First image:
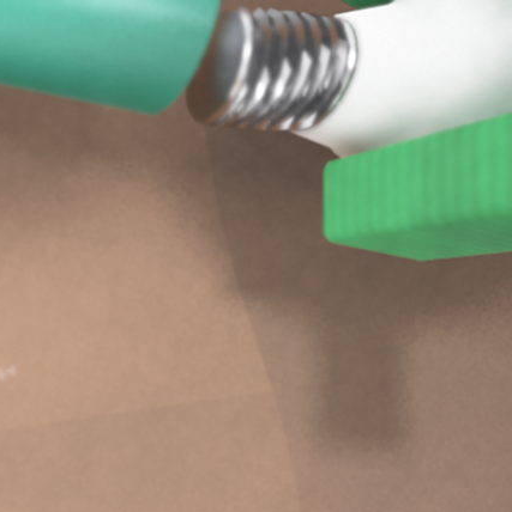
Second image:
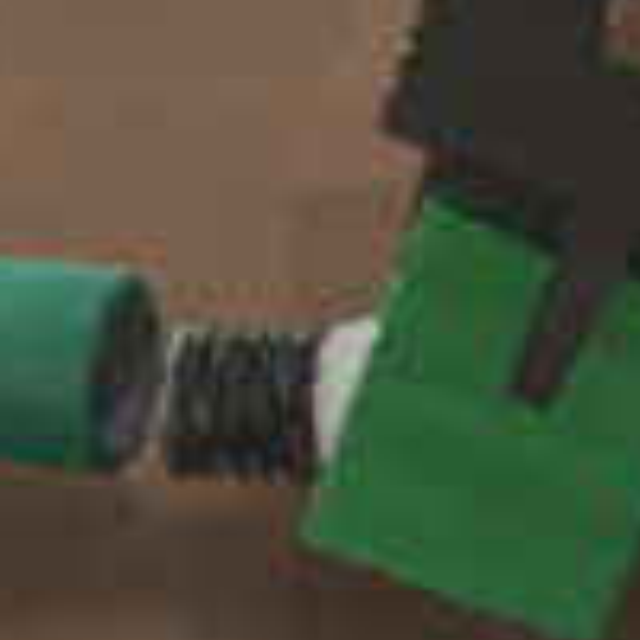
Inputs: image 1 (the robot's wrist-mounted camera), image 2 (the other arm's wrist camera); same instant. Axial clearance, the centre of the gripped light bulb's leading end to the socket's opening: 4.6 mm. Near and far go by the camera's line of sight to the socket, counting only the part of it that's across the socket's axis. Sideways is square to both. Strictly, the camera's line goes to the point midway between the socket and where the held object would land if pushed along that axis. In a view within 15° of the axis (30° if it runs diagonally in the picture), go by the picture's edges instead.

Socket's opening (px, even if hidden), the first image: x=179, y=39
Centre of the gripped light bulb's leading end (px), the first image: x=212, y=67
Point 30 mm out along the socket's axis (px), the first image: x=436, y=94
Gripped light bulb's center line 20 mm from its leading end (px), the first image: x=382, y=82
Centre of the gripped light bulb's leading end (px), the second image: x=178, y=401
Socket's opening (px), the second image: x=127, y=373
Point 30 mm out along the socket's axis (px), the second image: x=512, y=412
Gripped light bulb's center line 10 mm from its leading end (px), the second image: x=309, y=407
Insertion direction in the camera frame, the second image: [-0.97, -0.07, 0.21]
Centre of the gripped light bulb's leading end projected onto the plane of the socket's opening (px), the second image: x=120, y=395
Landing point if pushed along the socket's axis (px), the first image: x=172, y=58

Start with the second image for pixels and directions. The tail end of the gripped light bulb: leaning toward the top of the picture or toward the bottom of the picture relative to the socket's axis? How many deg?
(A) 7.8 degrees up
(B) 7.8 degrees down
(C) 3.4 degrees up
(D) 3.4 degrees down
C

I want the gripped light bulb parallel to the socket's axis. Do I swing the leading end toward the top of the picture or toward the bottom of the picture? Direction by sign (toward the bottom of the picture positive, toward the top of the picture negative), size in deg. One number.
-3.4

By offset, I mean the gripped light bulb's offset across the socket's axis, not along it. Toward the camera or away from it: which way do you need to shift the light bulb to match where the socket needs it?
Away

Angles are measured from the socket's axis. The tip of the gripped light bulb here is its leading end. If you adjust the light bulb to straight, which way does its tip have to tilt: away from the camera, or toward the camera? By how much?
Away from the camera, 6.0 degrees

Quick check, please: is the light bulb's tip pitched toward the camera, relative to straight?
Yes
